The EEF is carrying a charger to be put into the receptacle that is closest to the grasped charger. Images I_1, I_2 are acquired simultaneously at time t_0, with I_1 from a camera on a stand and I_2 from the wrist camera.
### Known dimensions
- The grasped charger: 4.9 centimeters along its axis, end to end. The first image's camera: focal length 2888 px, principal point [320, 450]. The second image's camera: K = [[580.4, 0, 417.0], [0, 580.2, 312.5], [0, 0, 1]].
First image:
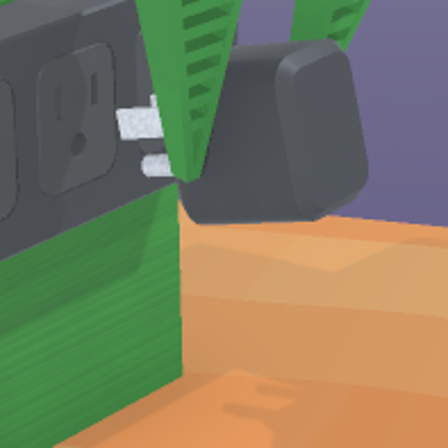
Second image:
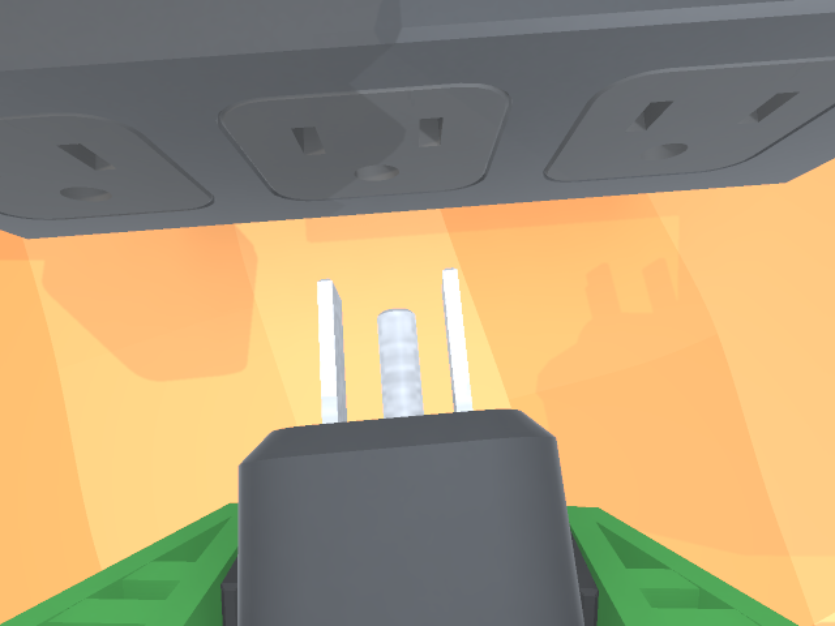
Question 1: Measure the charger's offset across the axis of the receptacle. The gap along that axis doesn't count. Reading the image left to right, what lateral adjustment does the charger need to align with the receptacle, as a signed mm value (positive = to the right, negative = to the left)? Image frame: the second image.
-1.0 mm

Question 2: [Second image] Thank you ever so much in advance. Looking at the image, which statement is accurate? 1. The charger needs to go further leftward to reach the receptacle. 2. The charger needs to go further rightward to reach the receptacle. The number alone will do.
1

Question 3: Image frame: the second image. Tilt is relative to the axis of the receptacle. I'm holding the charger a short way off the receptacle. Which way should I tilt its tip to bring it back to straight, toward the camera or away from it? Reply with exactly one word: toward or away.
toward

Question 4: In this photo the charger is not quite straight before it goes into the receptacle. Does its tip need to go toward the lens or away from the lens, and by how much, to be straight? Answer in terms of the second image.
Toward the lens, 11°

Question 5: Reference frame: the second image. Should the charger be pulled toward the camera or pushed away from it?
pulled
